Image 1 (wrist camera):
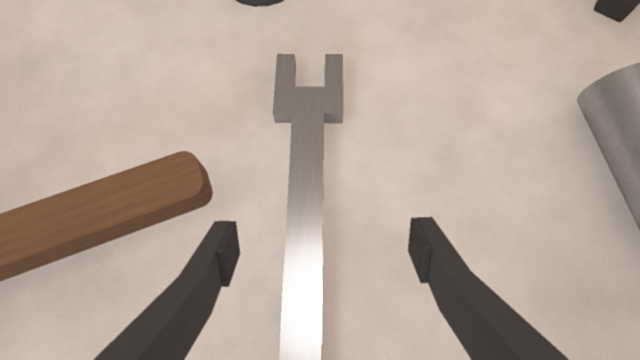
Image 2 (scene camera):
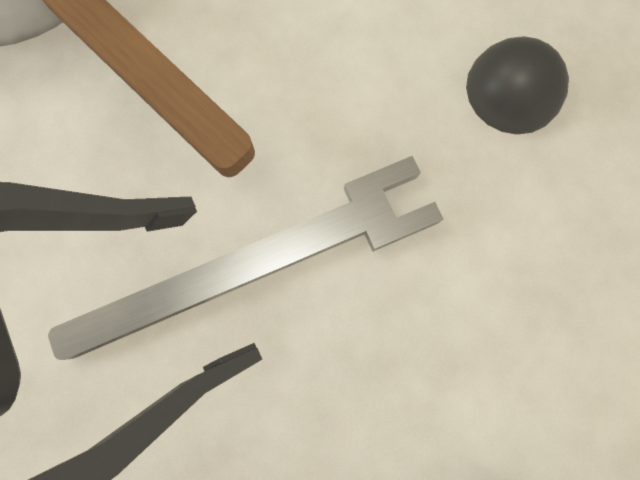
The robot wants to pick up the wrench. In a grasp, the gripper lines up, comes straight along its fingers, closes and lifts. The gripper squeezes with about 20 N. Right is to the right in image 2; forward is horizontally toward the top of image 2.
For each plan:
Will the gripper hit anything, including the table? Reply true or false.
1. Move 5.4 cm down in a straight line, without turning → true
